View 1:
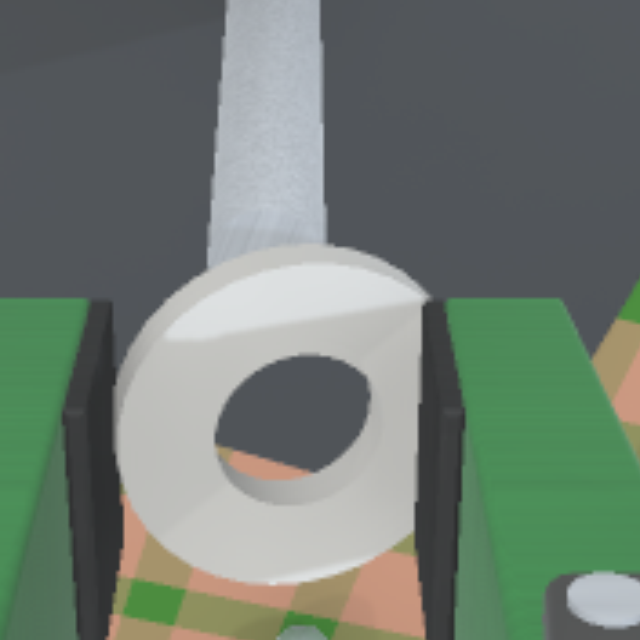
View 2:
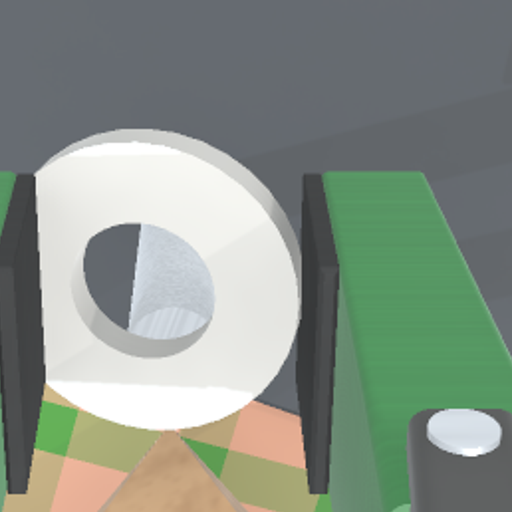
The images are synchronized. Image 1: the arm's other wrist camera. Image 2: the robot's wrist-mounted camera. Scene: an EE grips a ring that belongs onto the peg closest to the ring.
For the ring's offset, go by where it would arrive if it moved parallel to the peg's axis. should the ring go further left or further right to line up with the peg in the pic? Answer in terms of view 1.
further left
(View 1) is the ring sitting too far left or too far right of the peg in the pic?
too far right
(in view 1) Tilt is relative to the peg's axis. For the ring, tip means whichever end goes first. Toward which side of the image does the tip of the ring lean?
Left
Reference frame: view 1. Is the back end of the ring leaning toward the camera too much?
Yes
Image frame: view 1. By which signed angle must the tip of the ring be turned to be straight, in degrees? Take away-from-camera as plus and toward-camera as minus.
-9°
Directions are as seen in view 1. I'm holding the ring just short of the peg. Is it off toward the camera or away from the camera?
It's off away from the camera.
